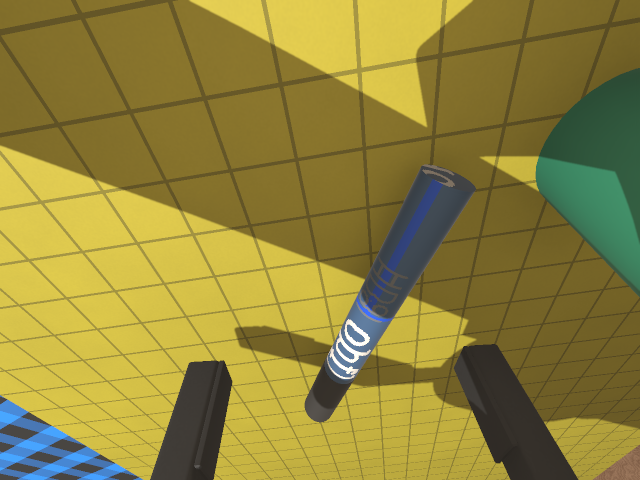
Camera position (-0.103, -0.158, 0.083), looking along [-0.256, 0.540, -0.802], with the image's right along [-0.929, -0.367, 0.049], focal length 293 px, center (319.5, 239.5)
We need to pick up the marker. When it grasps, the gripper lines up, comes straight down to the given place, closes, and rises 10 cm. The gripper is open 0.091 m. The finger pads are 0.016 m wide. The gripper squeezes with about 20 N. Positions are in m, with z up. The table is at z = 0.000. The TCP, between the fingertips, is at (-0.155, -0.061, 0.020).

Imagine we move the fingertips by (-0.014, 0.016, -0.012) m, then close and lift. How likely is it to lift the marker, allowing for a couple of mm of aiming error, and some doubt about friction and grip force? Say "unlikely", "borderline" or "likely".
likely

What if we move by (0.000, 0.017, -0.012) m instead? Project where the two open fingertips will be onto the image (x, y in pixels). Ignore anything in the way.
(226, 365) and (423, 353)

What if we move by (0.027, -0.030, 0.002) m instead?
(159, 313) and (451, 297)

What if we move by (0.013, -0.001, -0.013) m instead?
(203, 334) and (420, 322)
